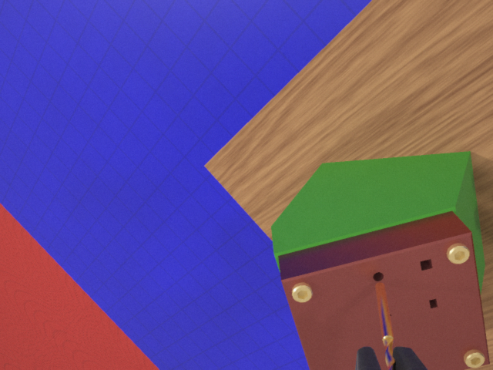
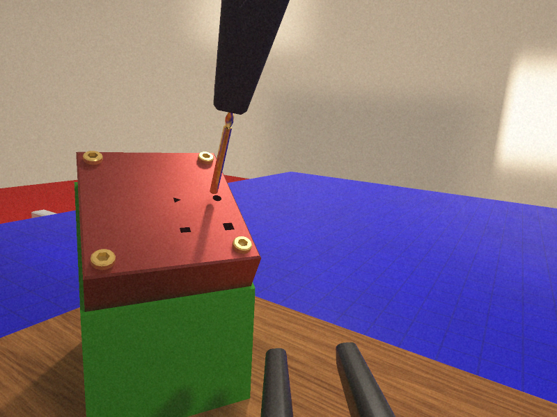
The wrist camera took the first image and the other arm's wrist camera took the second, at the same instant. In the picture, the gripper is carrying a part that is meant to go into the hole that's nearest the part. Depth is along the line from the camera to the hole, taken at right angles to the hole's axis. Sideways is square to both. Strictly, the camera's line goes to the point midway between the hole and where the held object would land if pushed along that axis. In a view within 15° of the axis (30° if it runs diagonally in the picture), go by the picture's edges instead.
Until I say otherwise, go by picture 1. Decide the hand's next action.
Swing the part's back end 8° right and 5° to the far side, pivoting on its leading end. Shift the part 1 mm right and 2 mm to the near side. Then push it straight in.
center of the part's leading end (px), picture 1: (380, 286)
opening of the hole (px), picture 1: (378, 276)
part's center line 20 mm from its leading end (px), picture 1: (386, 325)
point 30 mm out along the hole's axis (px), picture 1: (407, 340)
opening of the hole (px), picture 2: (217, 198)
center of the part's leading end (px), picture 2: (213, 192)
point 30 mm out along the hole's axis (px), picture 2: (232, 130)
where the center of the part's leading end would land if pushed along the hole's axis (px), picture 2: (212, 197)
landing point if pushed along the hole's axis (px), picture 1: (377, 281)
